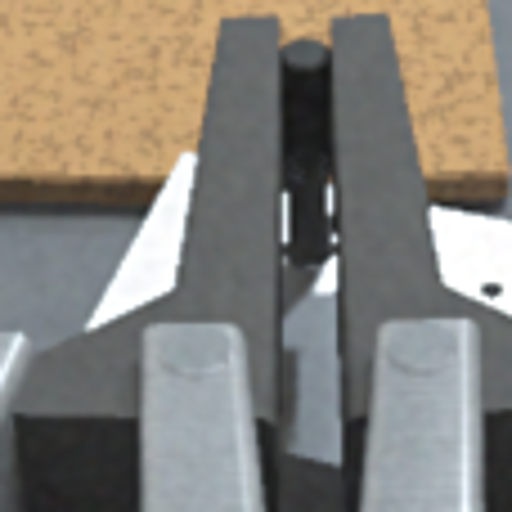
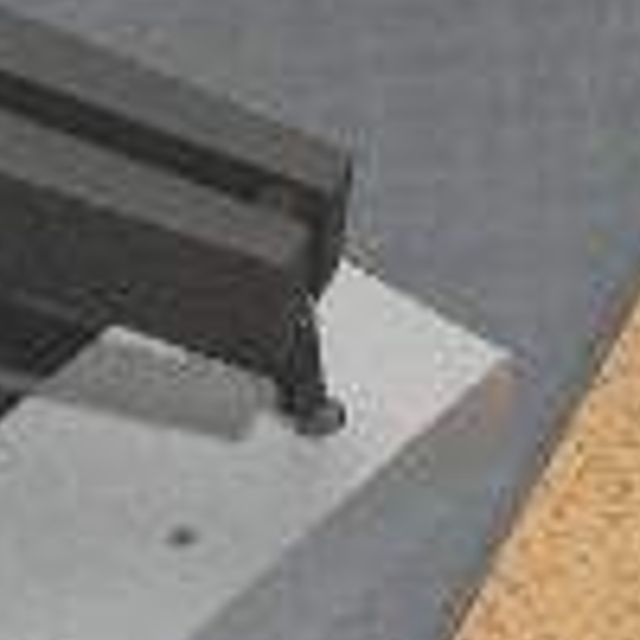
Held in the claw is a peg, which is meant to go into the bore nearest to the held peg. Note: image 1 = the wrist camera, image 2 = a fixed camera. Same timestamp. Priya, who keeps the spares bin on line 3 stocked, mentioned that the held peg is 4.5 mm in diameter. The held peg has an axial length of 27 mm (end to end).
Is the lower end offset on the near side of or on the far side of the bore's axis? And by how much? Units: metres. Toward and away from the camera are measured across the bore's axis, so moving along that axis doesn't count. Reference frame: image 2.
Far side, 0.001 m
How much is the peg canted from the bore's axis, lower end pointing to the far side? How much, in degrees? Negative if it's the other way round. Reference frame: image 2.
0
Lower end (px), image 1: (308,250)
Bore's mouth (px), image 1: (308,249)
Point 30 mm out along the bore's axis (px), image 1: (304,28)
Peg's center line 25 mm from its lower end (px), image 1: (305,66)
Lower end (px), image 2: (303,403)
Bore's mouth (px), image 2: (318,417)
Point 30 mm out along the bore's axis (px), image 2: (285,189)
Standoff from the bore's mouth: 0.001 m
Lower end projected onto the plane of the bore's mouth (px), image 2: (304,414)
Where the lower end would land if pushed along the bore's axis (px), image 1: (308,260)
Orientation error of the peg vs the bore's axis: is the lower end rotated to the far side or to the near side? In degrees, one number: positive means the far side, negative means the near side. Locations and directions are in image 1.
-1
